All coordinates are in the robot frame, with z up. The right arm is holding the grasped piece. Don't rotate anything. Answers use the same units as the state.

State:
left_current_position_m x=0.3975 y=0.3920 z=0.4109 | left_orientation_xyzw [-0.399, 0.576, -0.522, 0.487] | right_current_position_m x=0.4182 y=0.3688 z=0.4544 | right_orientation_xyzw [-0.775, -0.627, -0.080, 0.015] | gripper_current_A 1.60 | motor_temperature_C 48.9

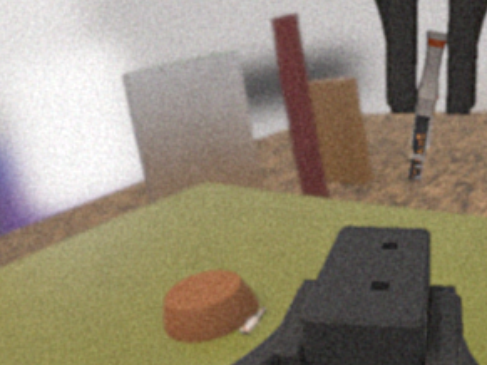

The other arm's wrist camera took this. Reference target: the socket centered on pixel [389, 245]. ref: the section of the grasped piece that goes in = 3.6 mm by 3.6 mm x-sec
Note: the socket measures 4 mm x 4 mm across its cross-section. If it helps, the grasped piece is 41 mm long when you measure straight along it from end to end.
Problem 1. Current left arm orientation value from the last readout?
[-0.399, 0.576, -0.522, 0.487]
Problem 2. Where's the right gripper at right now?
x=0.4182 y=0.3688 z=0.4544
